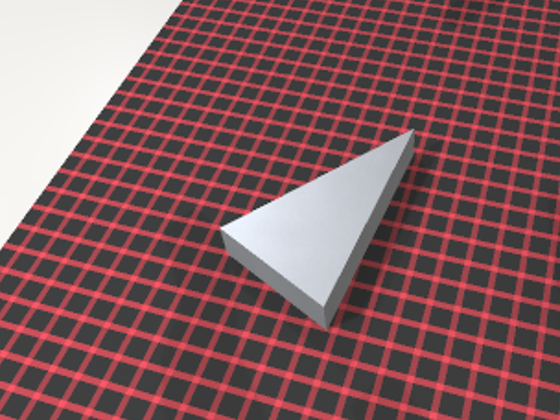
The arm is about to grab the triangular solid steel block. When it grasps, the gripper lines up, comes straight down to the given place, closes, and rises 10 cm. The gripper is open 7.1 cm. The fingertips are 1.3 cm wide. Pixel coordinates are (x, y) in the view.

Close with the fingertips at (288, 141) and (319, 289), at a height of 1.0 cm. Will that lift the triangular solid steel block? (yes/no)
no
